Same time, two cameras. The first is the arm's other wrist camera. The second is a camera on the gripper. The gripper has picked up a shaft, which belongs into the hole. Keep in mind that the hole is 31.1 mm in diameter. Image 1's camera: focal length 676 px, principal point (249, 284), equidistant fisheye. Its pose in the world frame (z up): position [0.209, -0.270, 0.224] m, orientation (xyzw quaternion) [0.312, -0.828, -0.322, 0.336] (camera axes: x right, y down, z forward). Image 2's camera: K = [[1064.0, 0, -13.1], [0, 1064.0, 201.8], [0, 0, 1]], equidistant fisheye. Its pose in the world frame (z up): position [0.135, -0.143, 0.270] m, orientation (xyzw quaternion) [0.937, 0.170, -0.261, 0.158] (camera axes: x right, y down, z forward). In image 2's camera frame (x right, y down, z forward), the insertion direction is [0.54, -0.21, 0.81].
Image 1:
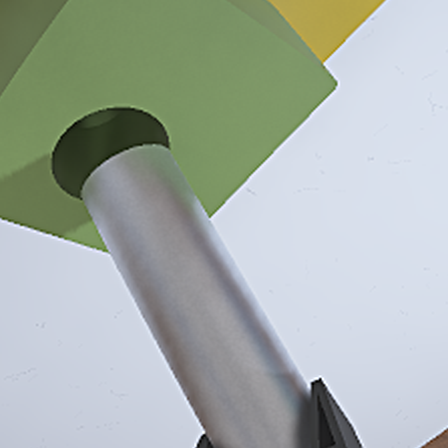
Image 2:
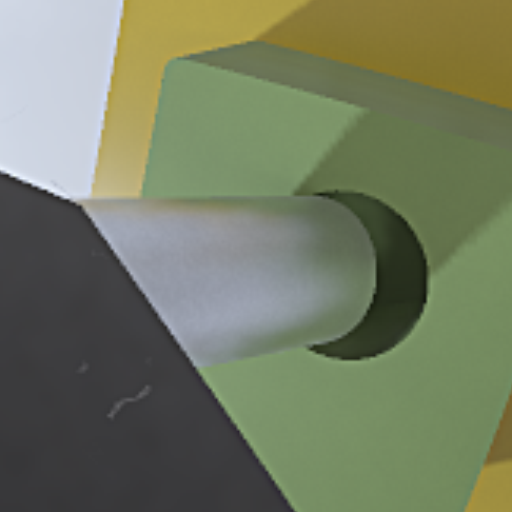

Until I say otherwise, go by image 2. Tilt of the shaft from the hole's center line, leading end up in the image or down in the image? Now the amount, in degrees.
down, 9°

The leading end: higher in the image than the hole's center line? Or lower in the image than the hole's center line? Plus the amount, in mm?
higher, 1.9 mm

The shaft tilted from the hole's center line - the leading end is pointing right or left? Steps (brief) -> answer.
Leading end at (313, 269)
30 mm back along its center line: (206, 281)
If it were straight, that would be at (257, 323)
The difference has a component of 58.1 px left
At about 6.29 px/mm, that's 58.1 / 6.29 = 9.2 mm
Its back end leans asin(9.2 / 30) = 18° that way, so its leading end points right
=> right
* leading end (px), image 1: (127, 177)
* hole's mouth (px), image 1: (111, 157)
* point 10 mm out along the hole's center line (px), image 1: (120, 182)
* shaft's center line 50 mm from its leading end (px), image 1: (220, 345)
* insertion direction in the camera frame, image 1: [-0.36, -0.74, 0.57]
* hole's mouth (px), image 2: (343, 277)
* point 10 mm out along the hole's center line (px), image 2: (328, 293)
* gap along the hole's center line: 4.5 mm
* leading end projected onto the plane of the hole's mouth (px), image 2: (320, 263)
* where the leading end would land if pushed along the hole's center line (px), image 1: (123, 166)

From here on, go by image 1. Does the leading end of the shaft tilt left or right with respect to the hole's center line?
left

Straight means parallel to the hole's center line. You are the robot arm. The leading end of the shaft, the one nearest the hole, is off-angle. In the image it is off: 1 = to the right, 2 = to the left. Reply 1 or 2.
2
